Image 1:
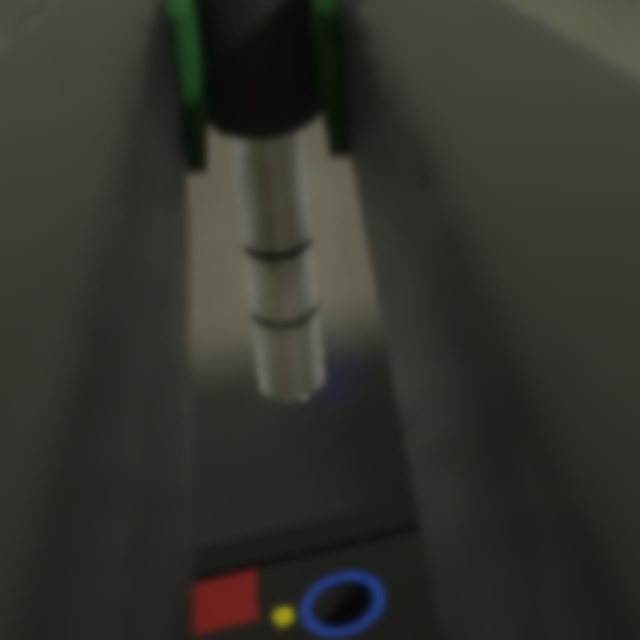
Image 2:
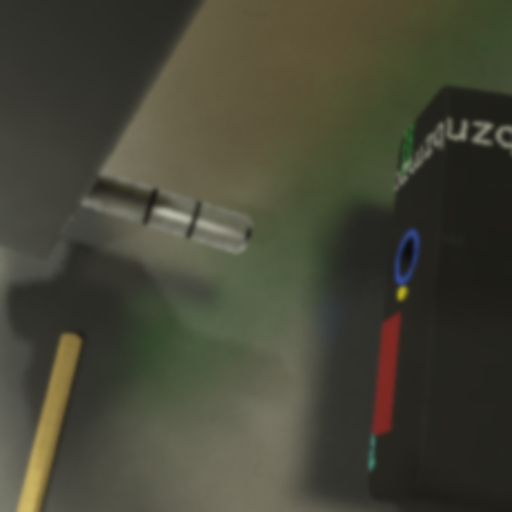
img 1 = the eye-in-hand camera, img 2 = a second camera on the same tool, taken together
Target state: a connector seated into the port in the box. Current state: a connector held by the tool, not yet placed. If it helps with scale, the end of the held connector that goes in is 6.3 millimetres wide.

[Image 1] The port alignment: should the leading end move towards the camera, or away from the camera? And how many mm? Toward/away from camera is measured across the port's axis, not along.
towards, 3 mm
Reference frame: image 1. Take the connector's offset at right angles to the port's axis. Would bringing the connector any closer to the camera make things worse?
No
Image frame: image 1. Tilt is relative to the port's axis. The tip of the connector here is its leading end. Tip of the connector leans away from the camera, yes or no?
Yes
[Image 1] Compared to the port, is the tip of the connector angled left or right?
Left.
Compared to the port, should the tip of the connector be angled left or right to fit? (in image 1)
Right.
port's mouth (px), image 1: (342, 603)
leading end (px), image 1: (292, 388)
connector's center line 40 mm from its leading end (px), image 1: (253, 13)
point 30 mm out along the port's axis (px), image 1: (281, 358)
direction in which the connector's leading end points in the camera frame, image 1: [0.06, 0.93, 0.37]
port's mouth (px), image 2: (406, 257)
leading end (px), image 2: (248, 236)
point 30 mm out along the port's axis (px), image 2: (217, 224)
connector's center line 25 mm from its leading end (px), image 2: (105, 192)
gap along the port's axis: 24 mm
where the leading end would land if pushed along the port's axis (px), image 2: (399, 263)
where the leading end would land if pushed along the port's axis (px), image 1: (340, 582)
